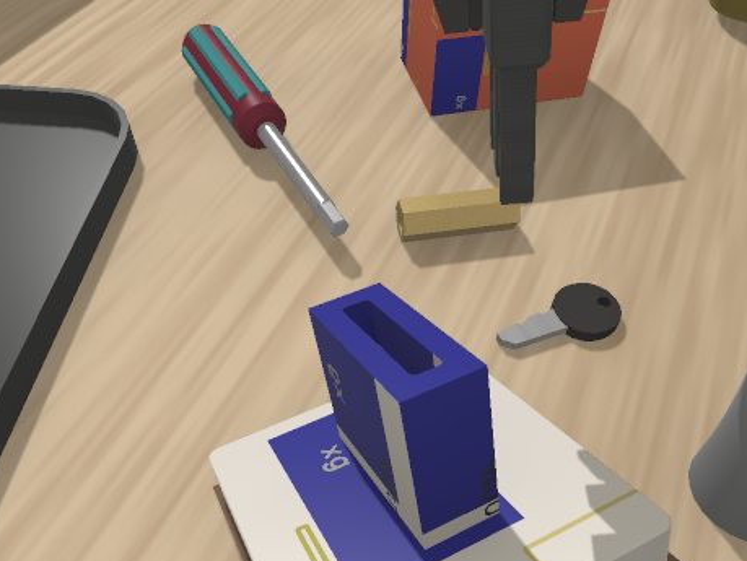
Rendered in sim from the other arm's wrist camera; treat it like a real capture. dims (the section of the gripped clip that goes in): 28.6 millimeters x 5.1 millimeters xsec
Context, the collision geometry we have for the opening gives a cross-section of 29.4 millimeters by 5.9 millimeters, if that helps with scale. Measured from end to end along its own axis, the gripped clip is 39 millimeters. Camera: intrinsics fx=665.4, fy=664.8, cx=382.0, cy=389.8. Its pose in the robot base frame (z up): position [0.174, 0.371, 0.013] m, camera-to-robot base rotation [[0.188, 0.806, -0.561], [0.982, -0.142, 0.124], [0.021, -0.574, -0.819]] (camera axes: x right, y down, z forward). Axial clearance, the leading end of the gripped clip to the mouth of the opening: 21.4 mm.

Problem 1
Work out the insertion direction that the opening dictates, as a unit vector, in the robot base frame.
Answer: [0.36, 0.11, -0.92]

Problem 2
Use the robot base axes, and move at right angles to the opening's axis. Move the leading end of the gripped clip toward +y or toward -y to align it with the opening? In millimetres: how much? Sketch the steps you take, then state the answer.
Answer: Move to the right ≈ -24.1 mm, along [0.16, 0.97, 0.18]
Move further from the camera ≈ -13.3 mm, along [-0.92, 0.22, -0.34]
y: -24.1 × 0.97 + -13.3 × 0.22 = -26.3 mm
So: 26.3 mm -y

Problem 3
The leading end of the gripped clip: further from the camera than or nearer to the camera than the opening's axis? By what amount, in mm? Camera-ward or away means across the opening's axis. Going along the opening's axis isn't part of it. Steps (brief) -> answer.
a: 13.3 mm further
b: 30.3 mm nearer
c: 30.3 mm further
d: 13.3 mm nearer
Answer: Leading end at (510, 170), opening at (387, 333)
Gap along the axis ≈ 21.4 mm
Pushed straight in, it lands at (515, 283)
Its miss has a component of 34.7 px further from the camera
Scale that way ≈ 2.61 px/mm
Offset = 34.7 / 2.61 = 13.3 mm
So: a

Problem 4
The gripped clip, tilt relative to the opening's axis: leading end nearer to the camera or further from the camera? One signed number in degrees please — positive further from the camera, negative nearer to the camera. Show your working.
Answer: If it were straight, the gripped clip would be seen about 72° from end-on
It's seen about 67° from end-on
Its tail end leans 72 - 67 = 5° nearer to the camera, so its leading end points further from the camera
So: 5

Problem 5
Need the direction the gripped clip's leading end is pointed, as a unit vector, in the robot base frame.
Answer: [0.27, 0.09, -0.96]

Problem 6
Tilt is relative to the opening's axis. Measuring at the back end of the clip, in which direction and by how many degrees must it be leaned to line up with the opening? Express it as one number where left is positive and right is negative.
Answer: +2°

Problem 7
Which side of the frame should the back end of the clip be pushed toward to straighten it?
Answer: Left

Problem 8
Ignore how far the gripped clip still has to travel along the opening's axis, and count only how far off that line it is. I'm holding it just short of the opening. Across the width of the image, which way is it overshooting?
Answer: To the right.

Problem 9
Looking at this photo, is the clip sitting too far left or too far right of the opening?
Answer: It's sitting too far right.

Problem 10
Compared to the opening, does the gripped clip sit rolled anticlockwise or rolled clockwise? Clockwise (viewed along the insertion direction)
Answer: Clockwise

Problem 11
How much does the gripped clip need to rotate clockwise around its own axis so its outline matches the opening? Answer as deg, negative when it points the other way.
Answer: -30
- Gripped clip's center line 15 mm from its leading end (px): (510, 77)
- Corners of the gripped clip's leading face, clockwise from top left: (490, 143), (517, 141), (533, 202), (500, 205)
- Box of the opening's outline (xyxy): [340, 299, 444, 376]
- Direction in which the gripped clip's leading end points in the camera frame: [0.12, 0.75, 0.65]
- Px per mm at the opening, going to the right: 5.6
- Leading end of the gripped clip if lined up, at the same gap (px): (367, 218)
